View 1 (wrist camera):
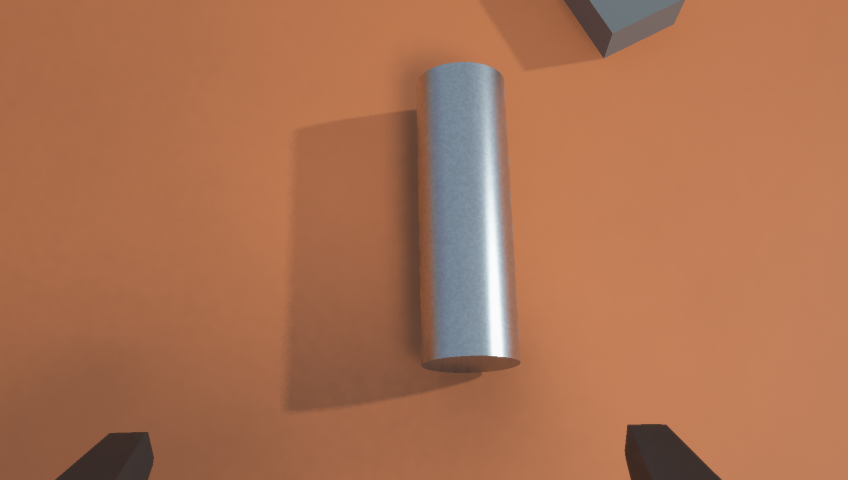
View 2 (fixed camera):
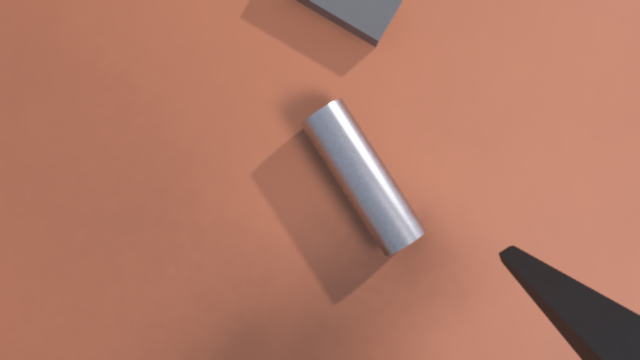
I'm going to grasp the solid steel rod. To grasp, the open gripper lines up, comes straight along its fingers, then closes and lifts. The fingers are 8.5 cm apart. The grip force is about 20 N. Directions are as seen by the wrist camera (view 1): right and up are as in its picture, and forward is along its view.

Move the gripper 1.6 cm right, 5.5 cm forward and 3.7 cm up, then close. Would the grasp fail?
No.

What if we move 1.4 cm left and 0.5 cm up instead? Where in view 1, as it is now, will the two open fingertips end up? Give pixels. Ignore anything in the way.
(72, 416) and (544, 408)
